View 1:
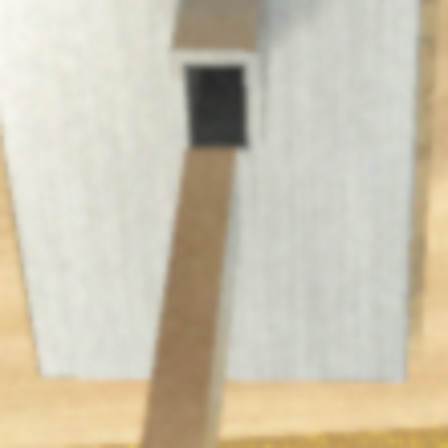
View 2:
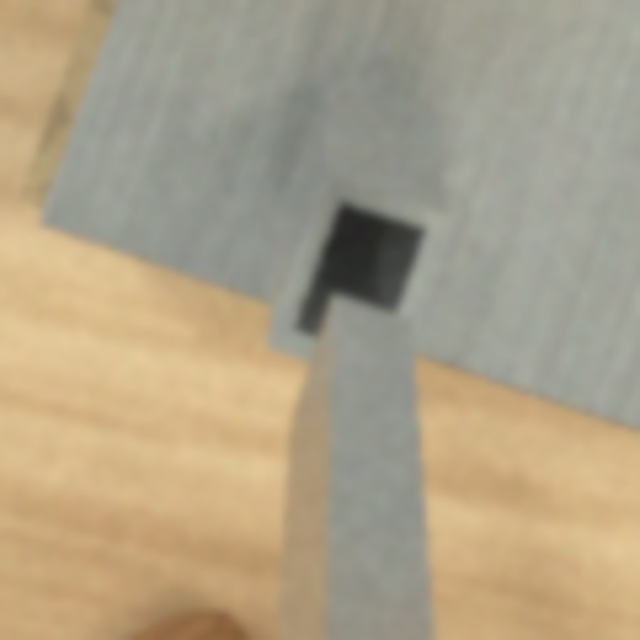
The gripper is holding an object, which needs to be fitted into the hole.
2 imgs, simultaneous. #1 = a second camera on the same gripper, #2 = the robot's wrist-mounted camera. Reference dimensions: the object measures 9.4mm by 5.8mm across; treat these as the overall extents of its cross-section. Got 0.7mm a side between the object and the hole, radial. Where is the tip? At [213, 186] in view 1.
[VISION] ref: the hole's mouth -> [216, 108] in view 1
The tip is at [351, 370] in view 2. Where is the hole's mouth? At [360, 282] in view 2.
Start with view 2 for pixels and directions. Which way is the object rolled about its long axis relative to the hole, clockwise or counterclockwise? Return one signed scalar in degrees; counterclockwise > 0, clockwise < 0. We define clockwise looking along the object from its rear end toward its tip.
1
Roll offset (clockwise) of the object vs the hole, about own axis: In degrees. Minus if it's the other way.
-1
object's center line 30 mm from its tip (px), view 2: [351, 597]
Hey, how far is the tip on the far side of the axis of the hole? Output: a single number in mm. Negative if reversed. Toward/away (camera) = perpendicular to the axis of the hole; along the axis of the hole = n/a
-0.5
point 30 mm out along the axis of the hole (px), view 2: [360, 460]
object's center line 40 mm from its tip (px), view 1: [186, 403]
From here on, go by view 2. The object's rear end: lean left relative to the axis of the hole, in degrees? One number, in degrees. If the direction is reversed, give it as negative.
0
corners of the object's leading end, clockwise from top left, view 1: [184, 148], [236, 148], [241, 223], [191, 223]
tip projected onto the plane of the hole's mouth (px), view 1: [222, 110]
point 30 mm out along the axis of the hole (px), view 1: [198, 245]
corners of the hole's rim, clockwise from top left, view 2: [340, 201], [426, 231], [379, 362], [293, 332]
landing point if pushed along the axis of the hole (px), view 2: [351, 275]
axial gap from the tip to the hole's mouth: 17.5 mm
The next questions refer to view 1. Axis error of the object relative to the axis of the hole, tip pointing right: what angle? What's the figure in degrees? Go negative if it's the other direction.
0
